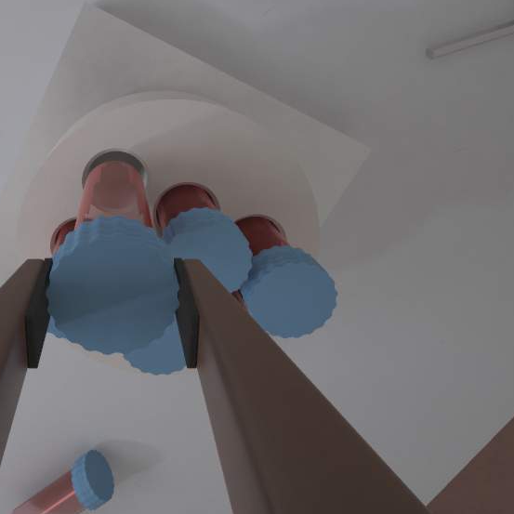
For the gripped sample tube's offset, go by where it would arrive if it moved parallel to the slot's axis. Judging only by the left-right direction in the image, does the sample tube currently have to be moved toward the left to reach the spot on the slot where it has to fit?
No
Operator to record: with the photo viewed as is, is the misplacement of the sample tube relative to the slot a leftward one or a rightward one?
Leftward
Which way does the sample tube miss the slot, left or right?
left
